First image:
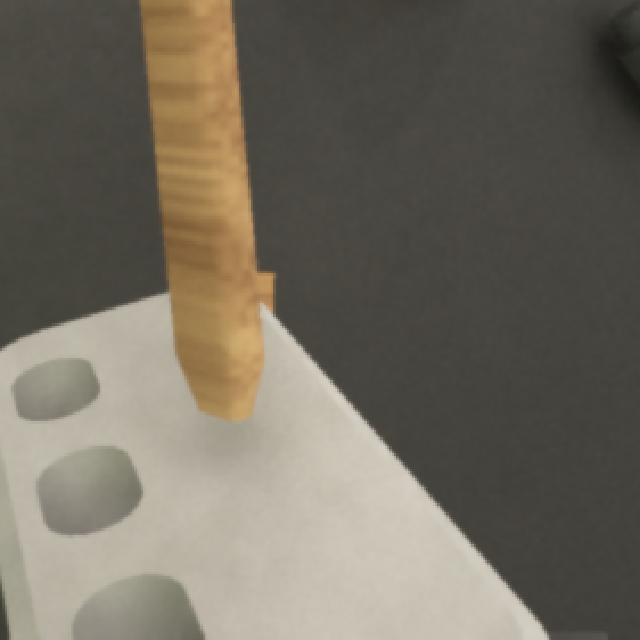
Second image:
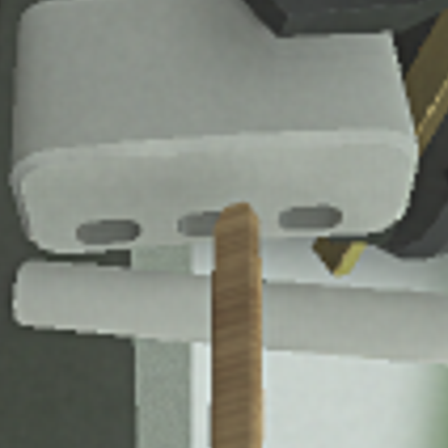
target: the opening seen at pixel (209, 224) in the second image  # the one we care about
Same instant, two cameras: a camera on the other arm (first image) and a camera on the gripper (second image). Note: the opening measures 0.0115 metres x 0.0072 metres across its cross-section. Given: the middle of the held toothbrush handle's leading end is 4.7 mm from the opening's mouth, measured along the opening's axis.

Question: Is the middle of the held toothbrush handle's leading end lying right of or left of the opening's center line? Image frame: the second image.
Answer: right
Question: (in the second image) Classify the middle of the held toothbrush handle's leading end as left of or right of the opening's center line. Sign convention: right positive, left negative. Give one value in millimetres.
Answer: 4.8
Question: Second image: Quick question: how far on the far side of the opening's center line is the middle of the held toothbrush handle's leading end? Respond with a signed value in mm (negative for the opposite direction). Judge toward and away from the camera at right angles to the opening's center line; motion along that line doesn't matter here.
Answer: -10.0
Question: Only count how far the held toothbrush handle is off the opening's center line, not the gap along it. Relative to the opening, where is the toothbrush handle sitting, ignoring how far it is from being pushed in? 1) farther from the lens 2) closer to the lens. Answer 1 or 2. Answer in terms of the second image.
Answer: 2
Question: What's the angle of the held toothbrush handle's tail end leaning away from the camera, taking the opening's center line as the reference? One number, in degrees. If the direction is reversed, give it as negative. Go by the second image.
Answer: -6
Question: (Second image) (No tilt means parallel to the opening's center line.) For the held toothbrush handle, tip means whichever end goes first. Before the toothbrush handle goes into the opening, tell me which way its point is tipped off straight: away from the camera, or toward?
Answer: Away
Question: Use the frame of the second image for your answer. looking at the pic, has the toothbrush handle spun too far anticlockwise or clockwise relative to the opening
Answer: anticlockwise
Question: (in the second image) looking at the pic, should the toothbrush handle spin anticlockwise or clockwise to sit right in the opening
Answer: clockwise
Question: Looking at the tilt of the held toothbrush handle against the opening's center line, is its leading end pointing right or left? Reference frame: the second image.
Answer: right
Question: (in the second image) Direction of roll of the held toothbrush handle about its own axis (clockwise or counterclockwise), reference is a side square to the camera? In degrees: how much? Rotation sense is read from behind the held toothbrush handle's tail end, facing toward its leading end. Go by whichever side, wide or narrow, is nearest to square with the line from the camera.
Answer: Unclear from this view: probably between 13° counterclockwise and 50° counterclockwise. A closer look or another angle would help.
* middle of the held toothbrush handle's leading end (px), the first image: (224, 410)
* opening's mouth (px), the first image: (88, 488)
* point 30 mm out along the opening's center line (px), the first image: (8, 97)
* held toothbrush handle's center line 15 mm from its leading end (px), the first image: (204, 206)
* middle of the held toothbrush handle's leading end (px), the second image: (236, 208)
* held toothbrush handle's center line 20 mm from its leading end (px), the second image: (236, 303)
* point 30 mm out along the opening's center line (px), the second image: (222, 373)
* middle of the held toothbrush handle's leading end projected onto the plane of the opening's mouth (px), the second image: (234, 186)
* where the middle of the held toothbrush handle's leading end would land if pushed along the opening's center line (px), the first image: (235, 469)
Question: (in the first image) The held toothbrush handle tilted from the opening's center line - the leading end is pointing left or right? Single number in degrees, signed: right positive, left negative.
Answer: -5
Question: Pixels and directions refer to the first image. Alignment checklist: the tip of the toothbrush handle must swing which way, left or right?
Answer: right
